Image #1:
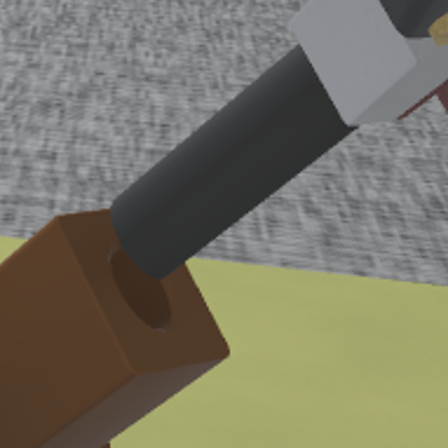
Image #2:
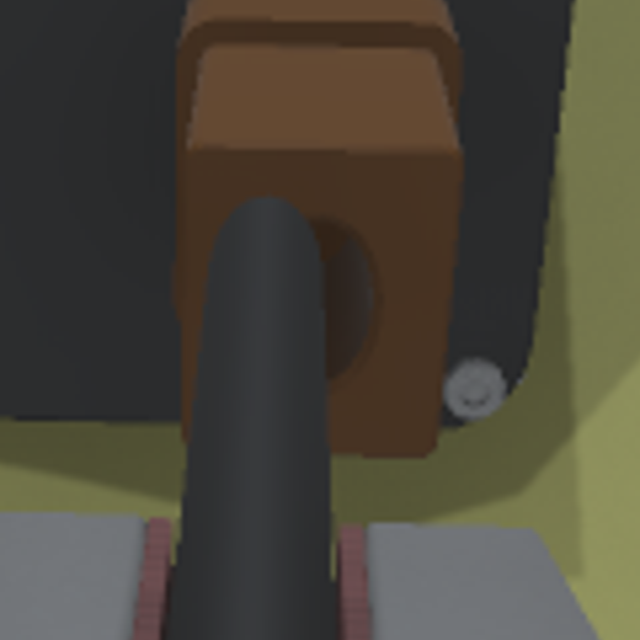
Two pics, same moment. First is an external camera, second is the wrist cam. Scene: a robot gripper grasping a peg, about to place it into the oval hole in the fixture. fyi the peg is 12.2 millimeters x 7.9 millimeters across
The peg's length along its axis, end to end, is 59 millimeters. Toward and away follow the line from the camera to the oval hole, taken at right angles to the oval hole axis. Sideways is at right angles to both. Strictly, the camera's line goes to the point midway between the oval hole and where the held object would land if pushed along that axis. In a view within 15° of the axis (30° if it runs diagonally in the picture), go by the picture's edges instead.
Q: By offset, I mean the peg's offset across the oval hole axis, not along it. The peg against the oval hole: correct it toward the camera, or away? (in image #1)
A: away
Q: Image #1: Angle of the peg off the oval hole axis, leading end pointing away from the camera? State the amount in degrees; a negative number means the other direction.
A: 0
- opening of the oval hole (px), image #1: (144, 285)
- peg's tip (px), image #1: (140, 237)
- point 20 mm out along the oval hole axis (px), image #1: (248, 203)
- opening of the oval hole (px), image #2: (316, 308)
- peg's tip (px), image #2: (264, 283)
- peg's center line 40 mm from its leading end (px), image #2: (254, 562)
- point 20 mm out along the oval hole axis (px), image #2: (319, 422)
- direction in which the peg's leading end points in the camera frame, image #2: [0.06, -0.54, 0.84]
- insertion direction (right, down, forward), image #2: [0.06, -0.54, 0.84]
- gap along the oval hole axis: 6 mm
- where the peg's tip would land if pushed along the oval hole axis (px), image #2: (265, 253)
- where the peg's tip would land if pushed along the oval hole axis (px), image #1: (110, 261)
